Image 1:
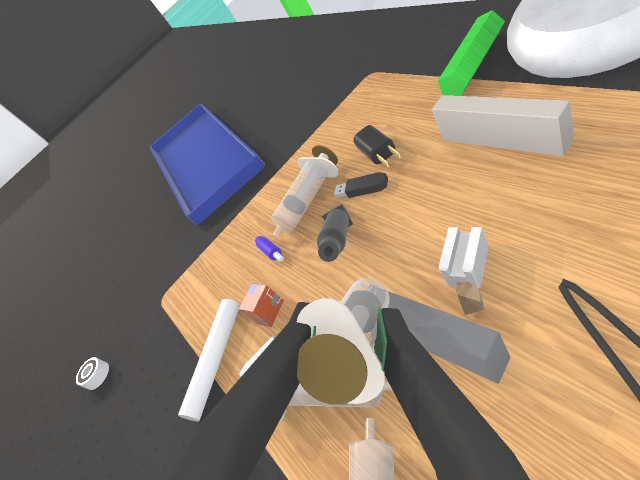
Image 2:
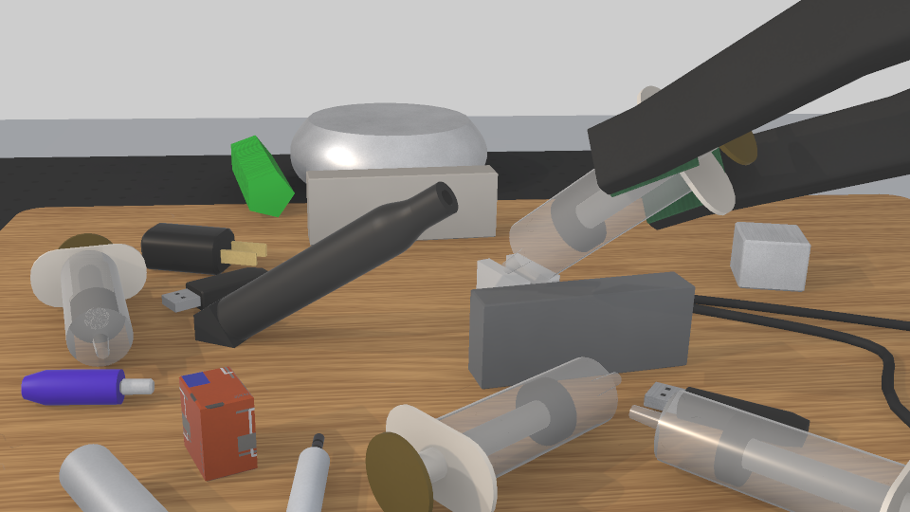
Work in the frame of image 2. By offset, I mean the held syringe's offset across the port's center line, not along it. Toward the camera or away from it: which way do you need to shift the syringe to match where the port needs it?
Toward
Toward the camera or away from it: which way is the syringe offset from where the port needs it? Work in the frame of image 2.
Away
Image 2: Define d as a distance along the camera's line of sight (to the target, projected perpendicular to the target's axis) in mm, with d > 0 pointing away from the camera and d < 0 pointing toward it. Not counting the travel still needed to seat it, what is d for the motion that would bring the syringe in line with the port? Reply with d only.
-13.6
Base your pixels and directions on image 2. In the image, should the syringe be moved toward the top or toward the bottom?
Top
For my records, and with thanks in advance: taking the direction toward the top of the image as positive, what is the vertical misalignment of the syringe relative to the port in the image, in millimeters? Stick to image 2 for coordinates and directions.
-32.1 mm
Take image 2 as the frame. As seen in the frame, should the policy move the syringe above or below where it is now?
Above
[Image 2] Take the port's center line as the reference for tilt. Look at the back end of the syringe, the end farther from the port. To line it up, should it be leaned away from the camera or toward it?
Away
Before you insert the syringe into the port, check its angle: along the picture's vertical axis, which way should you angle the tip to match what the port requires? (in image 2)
Up
